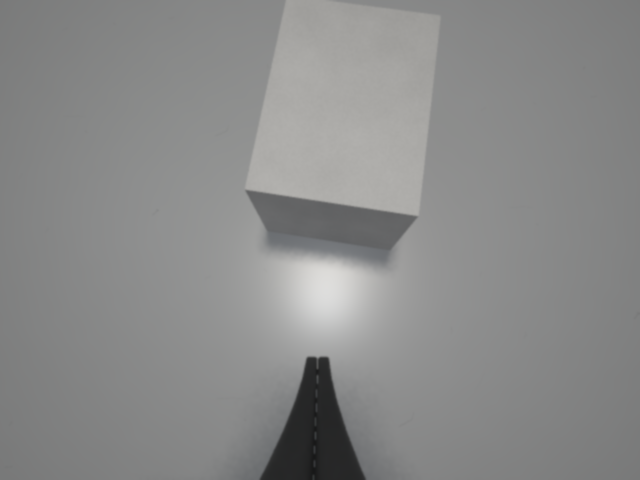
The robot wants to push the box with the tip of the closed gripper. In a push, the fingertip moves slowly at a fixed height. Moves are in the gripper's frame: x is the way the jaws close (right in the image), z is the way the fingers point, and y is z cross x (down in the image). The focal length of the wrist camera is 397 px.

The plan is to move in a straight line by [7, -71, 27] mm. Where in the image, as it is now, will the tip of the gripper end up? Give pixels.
[339, 157]

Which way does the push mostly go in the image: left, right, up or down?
up

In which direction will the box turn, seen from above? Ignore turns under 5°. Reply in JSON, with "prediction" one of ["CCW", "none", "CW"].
{"prediction": "none"}

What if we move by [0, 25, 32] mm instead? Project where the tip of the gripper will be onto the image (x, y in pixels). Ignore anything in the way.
[318, 387]

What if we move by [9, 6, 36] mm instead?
[339, 343]

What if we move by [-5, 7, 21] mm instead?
[305, 358]
